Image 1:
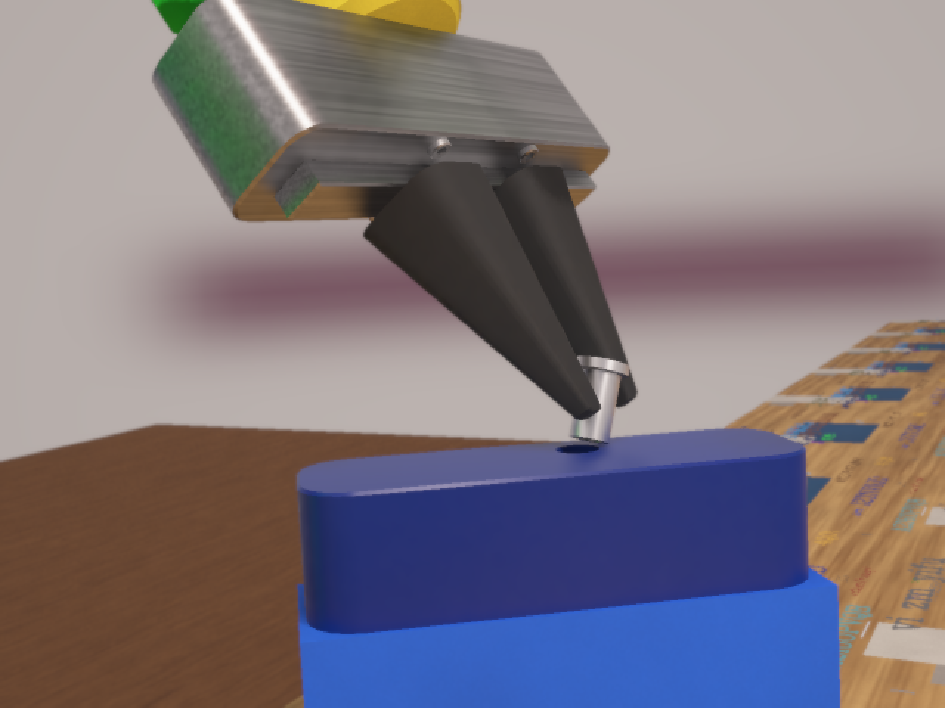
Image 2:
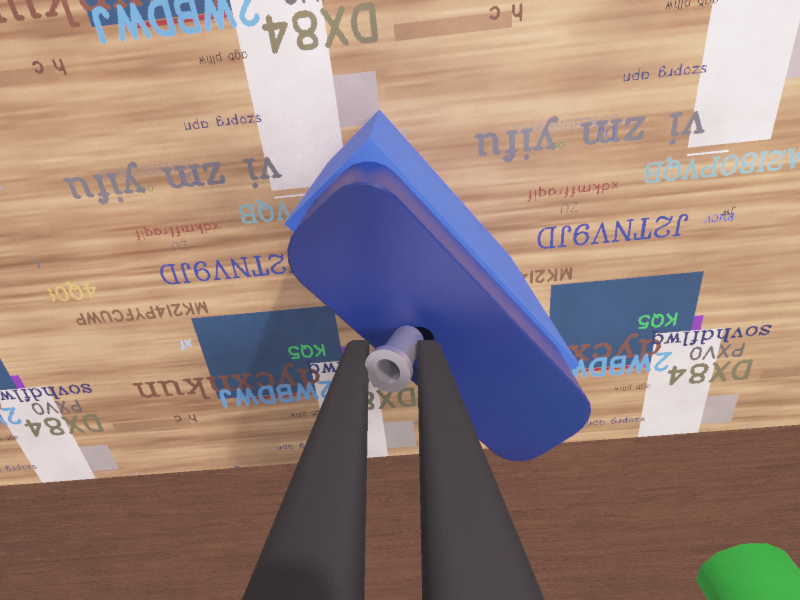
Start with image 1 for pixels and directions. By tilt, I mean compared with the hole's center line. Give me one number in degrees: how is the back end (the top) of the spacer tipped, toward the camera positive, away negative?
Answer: -15.4°
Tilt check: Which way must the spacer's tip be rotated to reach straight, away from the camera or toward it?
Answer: The tip must be rotated 15.4° away from the camera.
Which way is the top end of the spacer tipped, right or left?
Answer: It's tipped right.
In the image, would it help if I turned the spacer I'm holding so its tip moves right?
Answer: Yes
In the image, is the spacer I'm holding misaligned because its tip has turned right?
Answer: No
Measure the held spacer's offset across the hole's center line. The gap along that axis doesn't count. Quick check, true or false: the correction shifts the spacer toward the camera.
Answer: True
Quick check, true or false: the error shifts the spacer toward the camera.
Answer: False
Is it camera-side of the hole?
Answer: No.
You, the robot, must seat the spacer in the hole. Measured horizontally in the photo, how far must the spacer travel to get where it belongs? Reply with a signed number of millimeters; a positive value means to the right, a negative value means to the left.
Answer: -2.4 mm
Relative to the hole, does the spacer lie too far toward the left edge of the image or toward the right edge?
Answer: It lies too far toward the right edge.
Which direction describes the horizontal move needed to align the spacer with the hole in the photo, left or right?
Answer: Left
